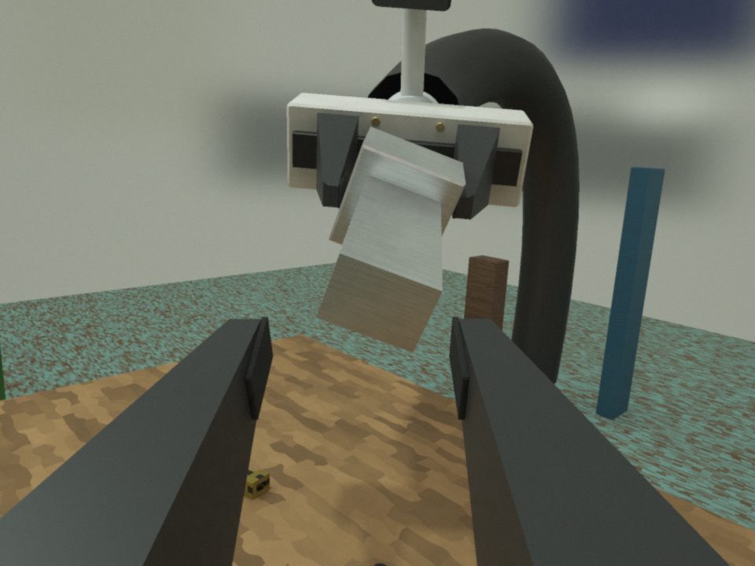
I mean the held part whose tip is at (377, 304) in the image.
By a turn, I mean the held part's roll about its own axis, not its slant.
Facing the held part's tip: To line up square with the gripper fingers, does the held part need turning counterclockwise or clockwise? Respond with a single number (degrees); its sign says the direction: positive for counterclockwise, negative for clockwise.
17
